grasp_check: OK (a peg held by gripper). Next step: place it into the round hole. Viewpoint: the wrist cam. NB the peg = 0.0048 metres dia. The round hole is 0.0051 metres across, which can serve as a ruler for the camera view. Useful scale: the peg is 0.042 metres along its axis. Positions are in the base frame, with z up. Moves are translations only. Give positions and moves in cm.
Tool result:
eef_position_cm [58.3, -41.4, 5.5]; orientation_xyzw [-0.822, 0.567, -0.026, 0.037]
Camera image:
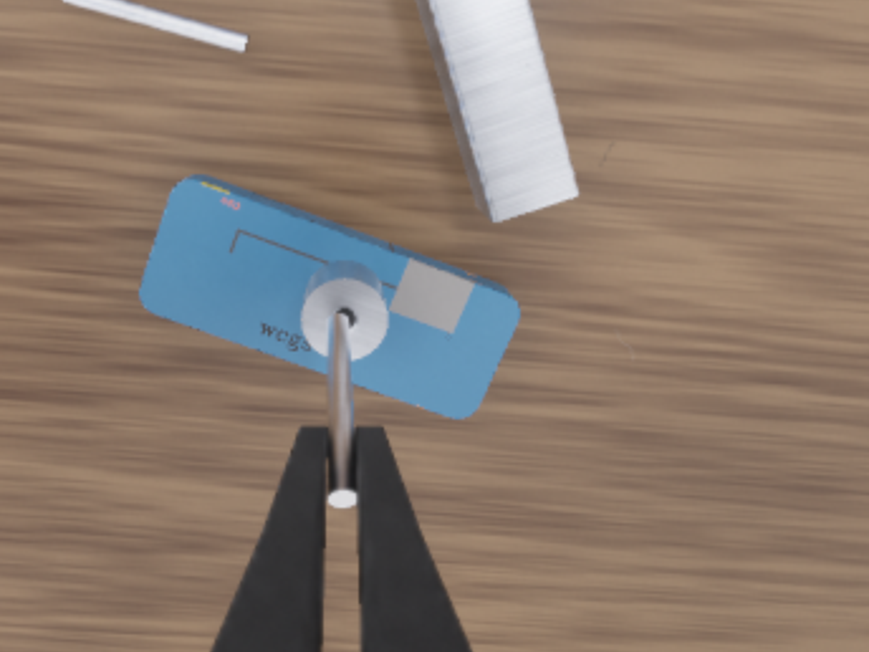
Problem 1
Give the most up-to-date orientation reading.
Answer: [-0.822, 0.567, -0.026, 0.037]

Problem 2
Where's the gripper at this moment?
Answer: [58.3, -41.4, 5.5]
